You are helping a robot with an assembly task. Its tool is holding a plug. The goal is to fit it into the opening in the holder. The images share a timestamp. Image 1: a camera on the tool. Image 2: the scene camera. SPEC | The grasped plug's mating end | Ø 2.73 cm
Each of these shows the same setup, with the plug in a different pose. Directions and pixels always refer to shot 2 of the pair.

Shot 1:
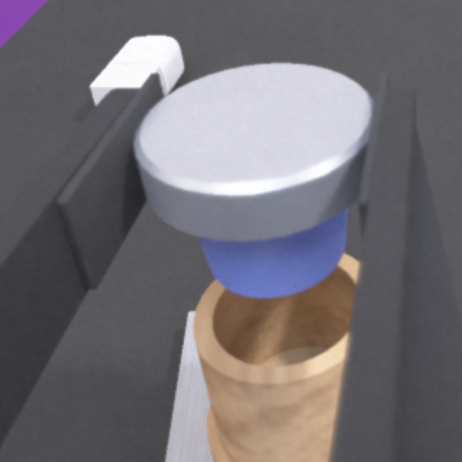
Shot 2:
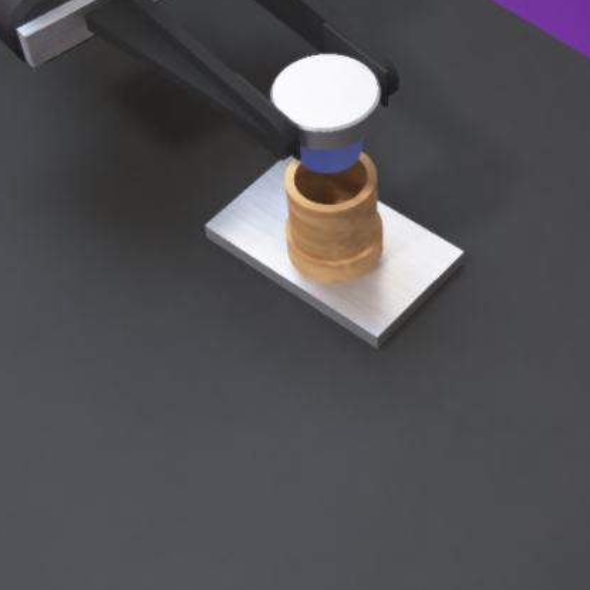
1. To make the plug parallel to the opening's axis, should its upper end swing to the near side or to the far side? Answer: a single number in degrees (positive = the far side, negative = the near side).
0
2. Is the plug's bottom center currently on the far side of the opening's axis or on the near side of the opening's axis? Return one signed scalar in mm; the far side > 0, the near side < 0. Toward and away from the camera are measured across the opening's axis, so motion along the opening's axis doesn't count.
-0.1
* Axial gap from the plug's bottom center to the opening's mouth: 14.6 mm

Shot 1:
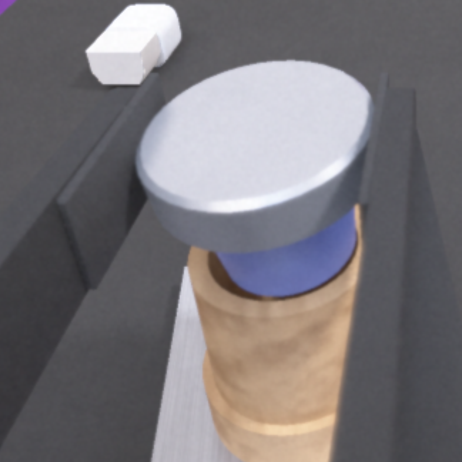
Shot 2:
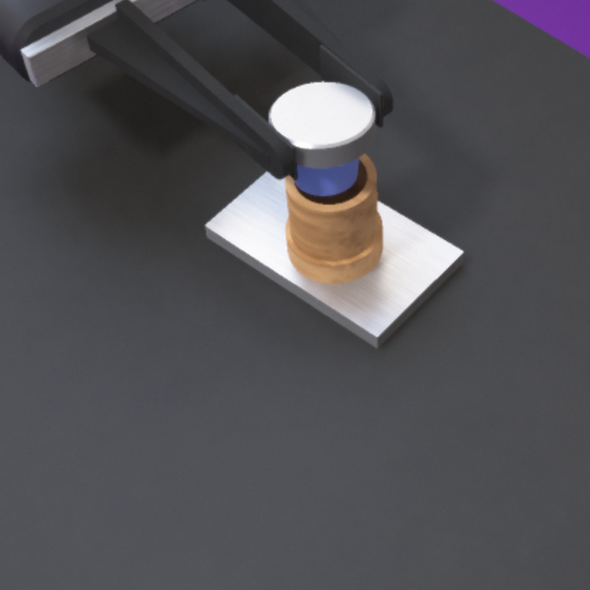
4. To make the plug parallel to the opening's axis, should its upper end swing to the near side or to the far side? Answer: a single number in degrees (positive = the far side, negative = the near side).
-7
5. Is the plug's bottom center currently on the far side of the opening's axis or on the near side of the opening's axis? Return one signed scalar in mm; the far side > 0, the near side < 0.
-0.1
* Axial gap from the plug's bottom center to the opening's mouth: 1.6 mm

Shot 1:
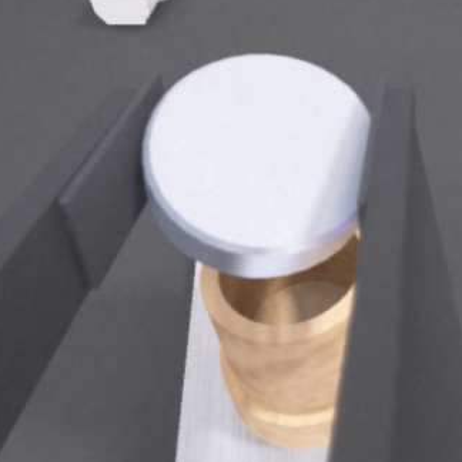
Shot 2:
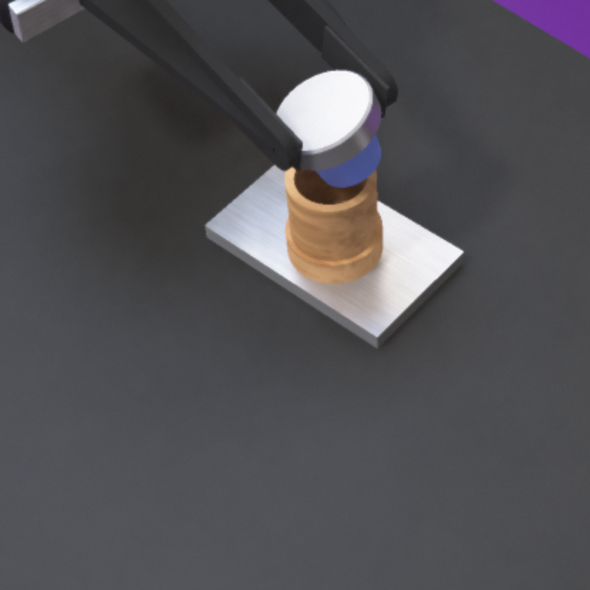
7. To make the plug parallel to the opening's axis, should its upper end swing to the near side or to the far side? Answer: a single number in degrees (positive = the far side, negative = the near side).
1
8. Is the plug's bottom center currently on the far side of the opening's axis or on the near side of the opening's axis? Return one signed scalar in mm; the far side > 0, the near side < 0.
0.2
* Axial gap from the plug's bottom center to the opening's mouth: 7.3 mm
